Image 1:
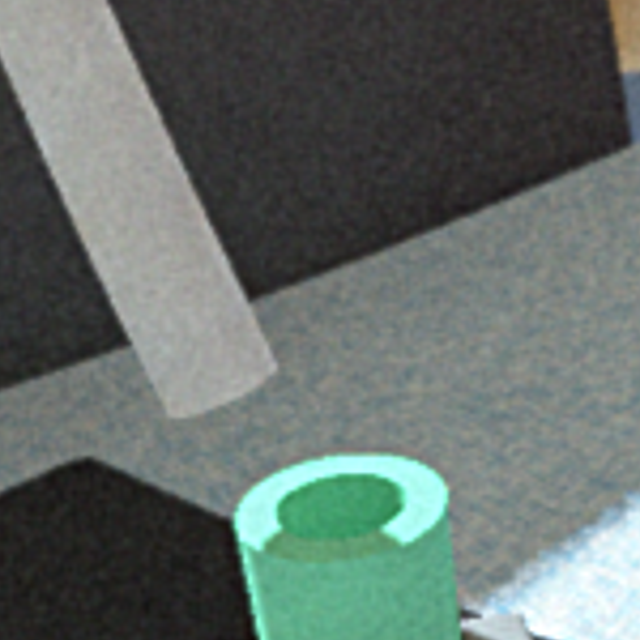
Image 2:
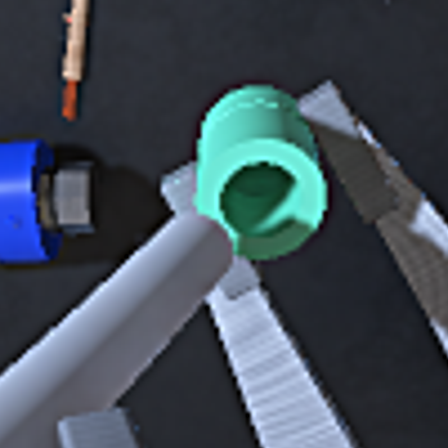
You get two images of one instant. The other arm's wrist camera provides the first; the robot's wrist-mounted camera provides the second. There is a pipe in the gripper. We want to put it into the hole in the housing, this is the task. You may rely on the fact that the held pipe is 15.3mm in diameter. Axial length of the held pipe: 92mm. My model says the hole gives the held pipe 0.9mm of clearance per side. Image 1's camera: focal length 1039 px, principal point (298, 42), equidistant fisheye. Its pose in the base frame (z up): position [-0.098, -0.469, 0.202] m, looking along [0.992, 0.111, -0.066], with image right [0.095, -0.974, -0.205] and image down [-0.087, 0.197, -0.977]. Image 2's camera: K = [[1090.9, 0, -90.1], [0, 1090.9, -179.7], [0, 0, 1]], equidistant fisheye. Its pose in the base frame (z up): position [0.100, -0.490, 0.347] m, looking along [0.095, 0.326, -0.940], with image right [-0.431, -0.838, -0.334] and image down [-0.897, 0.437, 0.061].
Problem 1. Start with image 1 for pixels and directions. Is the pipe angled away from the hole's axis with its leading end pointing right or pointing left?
Right
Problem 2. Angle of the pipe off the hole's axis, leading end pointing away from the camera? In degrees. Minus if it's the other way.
-11
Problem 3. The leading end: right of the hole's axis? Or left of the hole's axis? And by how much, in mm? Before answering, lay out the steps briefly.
Leading end at (223, 390), hole at (340, 504)
Gap along the axis ≈ 16.8 mm
Pushed straight in, it lands at (244, 503)
Its miss has a component of 94.5 px left
Scale that way ≈ 7.75 px/mm
Offset = 94.5 / 7.75 = 12.2 mm
So: Left, 12.2 mm
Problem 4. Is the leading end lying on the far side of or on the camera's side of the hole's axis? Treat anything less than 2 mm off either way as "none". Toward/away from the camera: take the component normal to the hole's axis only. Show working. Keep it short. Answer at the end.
Image 1: leading end at (223, 390), hole at (340, 504)
Image 2: leading end at (196, 248), hole at (260, 200)
Let g be the gap along the axis, d the offset away from image 1's camera, and s the offset to the right in image 1
s ≈ -12.2 mm
In image 1 it looks 16.4 mm out along the axis: 0.86 g + 0.5 d + 0.03 s = 16.4
In image 2 it looks 8.1 mm out along the axis: 0.38 g - 0.81 d - 0.45 s = 8.1
Solving: g = 16.8 mm, d = 4.7 mm
So: Far side
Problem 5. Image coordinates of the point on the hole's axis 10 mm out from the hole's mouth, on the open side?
(330, 437)
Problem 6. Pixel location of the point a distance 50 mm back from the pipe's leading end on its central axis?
(55, 32)
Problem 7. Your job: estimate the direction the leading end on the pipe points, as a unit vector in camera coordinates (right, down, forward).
[0.43, 0.90, -0.08]
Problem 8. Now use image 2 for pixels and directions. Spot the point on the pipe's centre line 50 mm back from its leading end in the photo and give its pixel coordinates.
(77, 372)
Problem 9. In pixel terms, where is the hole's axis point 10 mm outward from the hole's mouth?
(262, 219)
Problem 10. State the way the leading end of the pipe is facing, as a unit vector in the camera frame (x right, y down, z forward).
[0.58, -0.06, 0.81]
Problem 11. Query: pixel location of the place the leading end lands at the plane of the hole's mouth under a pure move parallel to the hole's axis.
(199, 215)
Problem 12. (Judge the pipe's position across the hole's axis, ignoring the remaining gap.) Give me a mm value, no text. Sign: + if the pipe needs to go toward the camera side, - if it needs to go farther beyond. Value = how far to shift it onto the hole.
2.9
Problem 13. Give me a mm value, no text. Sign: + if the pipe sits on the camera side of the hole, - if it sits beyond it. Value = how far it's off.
-2.9
